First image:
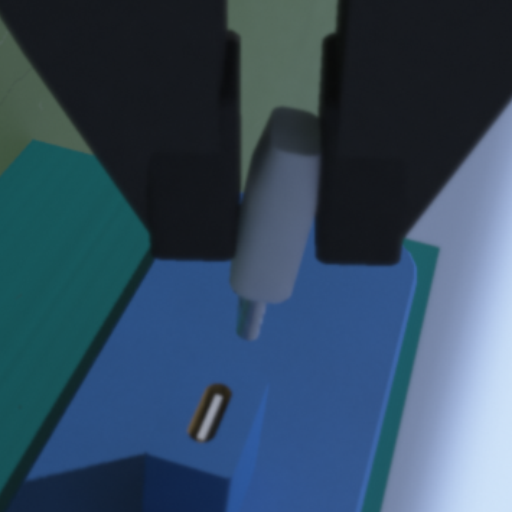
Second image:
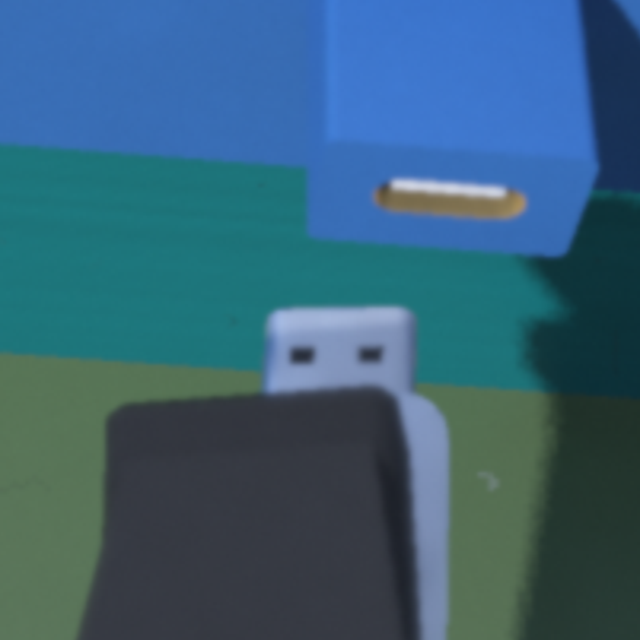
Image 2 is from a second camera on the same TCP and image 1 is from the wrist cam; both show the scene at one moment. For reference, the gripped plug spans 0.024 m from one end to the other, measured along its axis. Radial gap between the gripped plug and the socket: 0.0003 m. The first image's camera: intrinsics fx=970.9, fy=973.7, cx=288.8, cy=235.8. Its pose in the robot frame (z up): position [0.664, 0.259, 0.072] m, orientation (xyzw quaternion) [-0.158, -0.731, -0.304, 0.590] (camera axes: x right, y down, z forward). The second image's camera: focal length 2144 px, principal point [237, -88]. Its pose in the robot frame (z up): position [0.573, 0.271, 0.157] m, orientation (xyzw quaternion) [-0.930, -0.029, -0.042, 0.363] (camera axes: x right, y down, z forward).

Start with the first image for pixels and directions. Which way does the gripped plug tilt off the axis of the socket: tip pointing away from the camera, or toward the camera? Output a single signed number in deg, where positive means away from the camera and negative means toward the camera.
-3

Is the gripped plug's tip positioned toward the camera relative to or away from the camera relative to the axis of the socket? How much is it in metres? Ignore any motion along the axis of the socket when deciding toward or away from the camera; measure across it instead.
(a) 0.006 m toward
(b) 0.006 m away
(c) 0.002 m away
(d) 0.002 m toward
b

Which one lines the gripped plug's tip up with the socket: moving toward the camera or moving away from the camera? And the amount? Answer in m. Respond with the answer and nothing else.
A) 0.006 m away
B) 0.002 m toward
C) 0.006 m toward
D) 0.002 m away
C

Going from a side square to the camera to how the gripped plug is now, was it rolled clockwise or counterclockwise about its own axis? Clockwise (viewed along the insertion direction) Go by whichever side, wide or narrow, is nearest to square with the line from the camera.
Counterclockwise

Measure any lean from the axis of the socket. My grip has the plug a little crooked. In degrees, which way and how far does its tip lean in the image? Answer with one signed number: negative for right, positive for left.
5°

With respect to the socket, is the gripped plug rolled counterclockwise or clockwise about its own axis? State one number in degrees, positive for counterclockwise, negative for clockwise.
+15
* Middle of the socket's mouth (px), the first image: [210, 411]
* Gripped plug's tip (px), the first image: [247, 316]
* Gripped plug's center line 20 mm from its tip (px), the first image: [286, 168]
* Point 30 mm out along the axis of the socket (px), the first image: [234, 201]
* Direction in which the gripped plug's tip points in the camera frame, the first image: [-0.22, 0.78, 0.58]
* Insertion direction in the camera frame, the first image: [-0.13, 0.77, 0.63]
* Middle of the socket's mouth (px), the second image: [449, 200]
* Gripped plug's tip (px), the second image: [342, 319]
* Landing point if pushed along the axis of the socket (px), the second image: [340, 177]
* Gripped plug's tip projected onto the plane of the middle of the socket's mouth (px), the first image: [239, 374]

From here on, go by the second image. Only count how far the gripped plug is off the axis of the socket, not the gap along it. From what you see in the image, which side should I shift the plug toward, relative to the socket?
The right

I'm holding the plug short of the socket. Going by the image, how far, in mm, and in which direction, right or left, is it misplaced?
6 mm, left
